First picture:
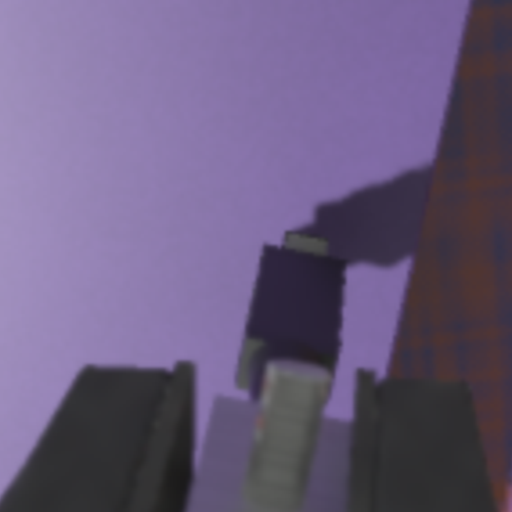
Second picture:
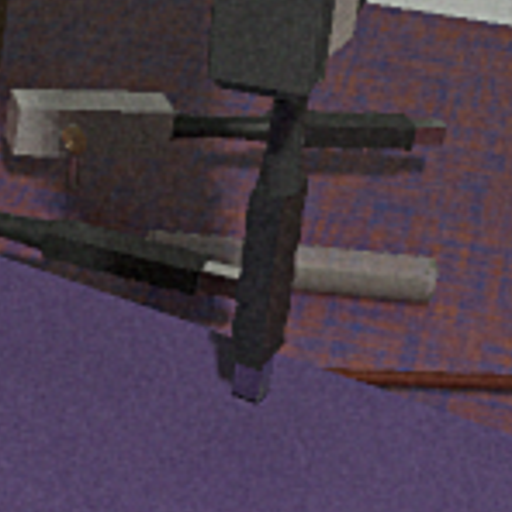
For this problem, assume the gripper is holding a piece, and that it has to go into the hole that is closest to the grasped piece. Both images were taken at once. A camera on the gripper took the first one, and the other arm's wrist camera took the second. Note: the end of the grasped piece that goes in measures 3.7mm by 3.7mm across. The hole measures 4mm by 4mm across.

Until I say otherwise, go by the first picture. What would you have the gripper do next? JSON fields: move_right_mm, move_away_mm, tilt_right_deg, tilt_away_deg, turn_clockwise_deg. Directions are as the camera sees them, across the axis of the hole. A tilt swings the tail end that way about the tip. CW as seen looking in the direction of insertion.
{"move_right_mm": -0.1, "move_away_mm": 0.0, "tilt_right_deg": 0, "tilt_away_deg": 0, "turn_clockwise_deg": 0}
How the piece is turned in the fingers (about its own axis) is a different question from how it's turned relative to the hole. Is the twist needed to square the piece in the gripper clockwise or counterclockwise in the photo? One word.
counterclockwise
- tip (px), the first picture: (303, 255)
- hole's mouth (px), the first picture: (302, 255)
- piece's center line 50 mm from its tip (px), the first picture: (273, 460)
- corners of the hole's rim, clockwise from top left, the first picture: (285, 230), (328, 238), (319, 280), (276, 271)
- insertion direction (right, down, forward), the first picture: [0.01, -0.28, 0.96]
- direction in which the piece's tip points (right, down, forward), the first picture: [0.01, -0.28, 0.96]
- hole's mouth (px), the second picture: (250, 391)
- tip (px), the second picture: (251, 390)
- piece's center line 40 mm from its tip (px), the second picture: (286, 129)
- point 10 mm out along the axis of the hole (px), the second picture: (259, 331)
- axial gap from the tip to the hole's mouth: 0.2 mm
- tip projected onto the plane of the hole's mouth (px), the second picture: (251, 391)
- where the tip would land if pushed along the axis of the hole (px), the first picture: (303, 254)
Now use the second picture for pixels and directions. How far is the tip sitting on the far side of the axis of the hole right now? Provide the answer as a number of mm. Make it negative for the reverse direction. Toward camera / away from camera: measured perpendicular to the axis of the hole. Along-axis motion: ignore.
+0.1
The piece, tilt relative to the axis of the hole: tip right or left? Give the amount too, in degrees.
left, 0.1°
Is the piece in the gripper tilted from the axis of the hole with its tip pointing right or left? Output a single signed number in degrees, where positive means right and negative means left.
-0.1
